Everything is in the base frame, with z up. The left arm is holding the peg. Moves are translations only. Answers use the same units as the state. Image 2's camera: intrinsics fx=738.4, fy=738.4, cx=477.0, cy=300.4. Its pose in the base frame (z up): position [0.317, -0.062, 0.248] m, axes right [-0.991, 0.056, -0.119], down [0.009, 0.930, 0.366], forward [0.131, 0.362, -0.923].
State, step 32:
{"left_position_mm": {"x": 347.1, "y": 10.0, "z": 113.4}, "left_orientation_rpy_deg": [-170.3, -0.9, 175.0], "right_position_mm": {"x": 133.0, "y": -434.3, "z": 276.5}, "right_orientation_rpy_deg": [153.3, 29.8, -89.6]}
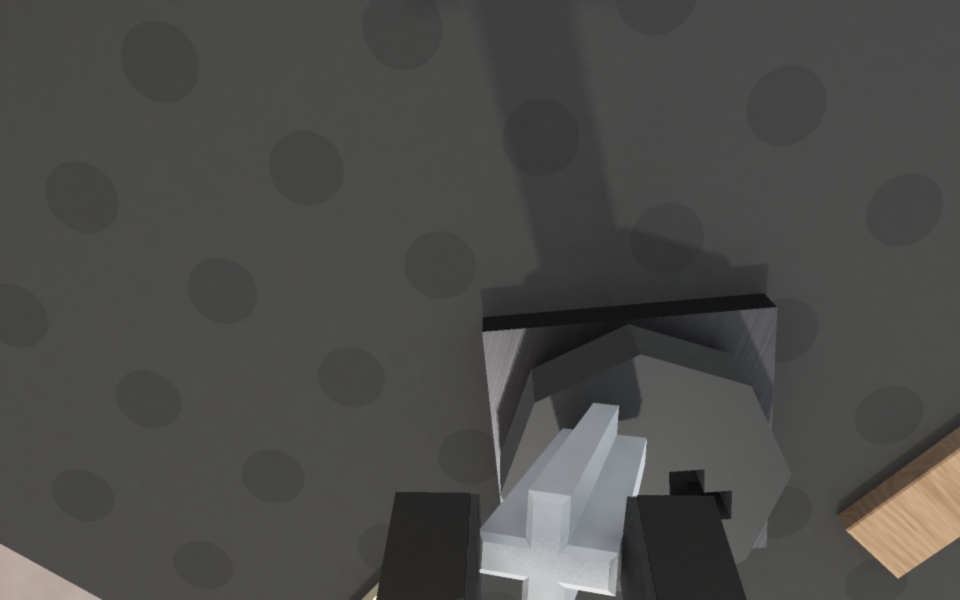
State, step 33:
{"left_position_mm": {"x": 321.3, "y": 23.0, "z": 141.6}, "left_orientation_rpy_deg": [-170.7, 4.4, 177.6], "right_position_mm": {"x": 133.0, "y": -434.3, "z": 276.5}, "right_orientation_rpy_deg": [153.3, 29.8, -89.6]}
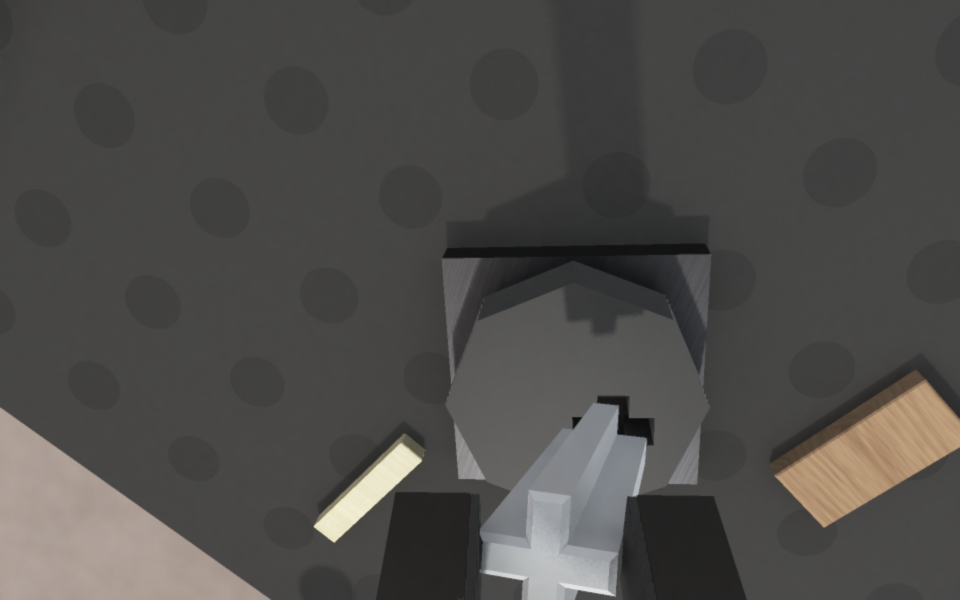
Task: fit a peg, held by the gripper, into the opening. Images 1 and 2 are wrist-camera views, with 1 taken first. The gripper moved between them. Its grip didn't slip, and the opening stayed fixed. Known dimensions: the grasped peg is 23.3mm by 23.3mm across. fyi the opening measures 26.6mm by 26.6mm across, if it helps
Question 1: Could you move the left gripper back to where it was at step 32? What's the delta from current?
{"x": 25.8, "y": -13.0, "z": -28.2}

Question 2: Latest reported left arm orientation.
[-170.7, 4.4, 177.6]
